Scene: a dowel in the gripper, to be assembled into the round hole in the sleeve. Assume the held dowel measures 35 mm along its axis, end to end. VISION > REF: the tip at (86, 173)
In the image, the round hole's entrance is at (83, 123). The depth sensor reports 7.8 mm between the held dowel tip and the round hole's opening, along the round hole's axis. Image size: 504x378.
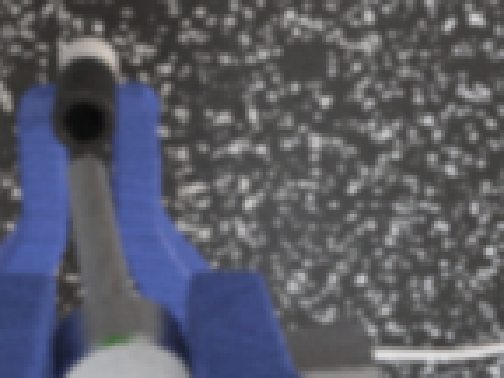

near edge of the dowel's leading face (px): (87, 156)
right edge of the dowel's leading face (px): (105, 174)
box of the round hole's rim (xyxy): [61, 102, 105, 143]
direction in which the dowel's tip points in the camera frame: [-0.10, -0.36, 0.93]
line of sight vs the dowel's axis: 30 deg
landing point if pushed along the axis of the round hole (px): (88, 146)
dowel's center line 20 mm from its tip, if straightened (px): (79, 264)
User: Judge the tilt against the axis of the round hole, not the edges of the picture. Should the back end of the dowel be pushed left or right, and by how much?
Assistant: Left, 7°
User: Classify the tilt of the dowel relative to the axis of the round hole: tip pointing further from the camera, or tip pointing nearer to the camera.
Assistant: nearer
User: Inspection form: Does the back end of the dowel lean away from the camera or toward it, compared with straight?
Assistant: The back end leans 5° away from the camera.
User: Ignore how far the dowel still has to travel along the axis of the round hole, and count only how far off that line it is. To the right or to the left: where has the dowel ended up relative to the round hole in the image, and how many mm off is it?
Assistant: To the right, 0.7 mm
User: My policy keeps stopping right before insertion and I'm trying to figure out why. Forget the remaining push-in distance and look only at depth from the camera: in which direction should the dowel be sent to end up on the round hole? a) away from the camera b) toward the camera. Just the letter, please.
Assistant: b
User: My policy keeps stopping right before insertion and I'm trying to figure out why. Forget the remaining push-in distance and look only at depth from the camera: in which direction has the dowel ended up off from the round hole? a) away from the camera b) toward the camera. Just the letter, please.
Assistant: a
